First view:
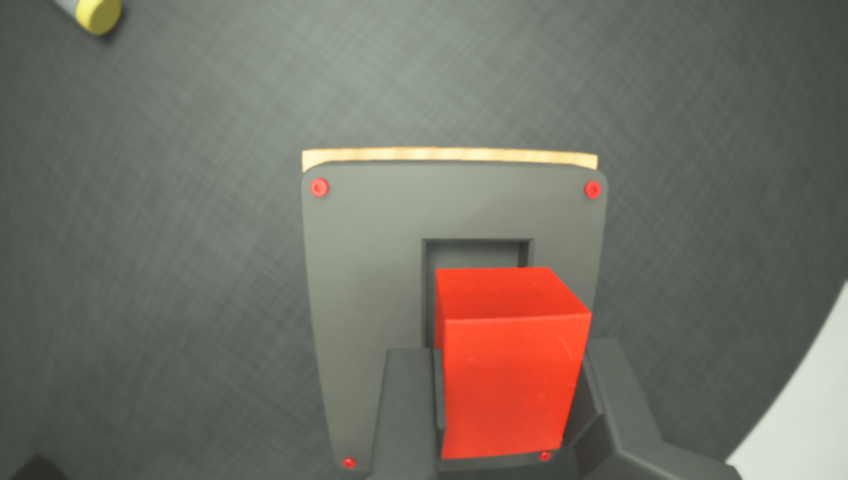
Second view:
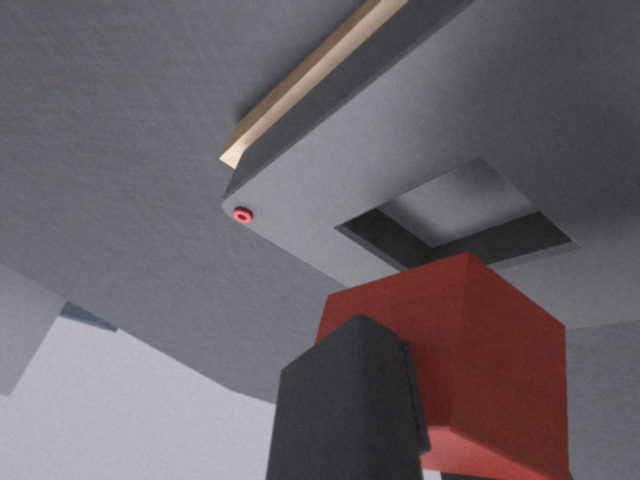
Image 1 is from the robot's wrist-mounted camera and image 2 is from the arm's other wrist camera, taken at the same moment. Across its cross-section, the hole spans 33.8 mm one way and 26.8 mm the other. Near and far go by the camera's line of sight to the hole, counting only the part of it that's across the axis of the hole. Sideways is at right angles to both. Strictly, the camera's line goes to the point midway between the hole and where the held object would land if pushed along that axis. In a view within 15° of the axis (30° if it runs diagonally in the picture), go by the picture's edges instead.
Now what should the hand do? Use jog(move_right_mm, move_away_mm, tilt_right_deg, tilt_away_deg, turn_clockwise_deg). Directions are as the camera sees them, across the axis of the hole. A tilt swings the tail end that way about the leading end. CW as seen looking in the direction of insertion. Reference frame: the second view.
jog(0.3, 0.4, 0, 0, 0)
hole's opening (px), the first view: (476,304)
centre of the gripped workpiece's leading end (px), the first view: (488,332)
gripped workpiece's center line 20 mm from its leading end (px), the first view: (507,384)
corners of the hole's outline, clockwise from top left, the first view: (425,243), (530,242), (518,355), (425,358)
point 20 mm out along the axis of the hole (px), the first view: (489,343)
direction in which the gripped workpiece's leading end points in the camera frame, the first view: [-0.03, -0.27, 0.96]
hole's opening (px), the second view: (447,236)
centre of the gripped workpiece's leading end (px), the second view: (436,307)
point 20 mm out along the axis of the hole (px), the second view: (435,334)
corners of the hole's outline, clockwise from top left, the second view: (340,228), (479,161), (573,246), (426,286)
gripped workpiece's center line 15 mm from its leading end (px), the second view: (425,393)
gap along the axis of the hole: 15.2 mm
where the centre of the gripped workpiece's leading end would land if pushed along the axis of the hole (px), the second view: (445,235)
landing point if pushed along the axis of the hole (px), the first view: (478,304)
